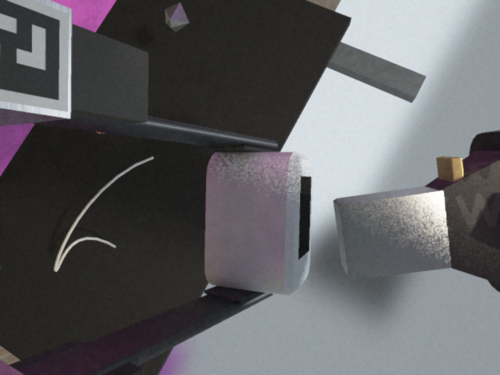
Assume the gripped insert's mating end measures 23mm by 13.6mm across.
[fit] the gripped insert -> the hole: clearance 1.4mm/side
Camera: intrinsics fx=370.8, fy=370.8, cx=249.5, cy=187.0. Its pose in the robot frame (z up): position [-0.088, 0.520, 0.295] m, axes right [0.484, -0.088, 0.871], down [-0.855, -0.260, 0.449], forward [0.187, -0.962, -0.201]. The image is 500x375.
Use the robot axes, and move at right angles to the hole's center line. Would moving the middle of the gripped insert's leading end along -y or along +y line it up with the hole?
+y

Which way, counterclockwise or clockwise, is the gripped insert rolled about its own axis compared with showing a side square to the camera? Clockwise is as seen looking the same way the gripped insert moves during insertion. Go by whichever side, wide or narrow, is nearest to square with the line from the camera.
counterclockwise

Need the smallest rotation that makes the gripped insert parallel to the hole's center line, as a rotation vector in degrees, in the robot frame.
[-10, -14, 8]

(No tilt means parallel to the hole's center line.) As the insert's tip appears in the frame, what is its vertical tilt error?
Tip tilted down

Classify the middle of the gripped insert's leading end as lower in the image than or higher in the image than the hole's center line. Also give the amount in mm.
6.1 mm lower

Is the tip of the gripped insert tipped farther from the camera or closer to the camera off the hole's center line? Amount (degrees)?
14 degrees closer

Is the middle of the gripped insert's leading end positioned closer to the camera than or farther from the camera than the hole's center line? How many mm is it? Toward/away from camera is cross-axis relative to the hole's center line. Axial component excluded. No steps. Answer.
0.8 mm farther

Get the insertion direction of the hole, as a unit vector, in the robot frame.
[-0.36, -0.25, -0.90]

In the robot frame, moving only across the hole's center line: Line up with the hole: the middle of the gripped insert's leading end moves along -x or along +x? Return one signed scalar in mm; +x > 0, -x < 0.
5.3
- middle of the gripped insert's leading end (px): [340, 237]
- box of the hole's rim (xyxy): [298, 176, 311, 260]
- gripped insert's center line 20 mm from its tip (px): [405, 229]
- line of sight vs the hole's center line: 78 degrees
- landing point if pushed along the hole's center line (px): [304, 234]
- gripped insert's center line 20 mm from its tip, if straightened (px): [409, 242]
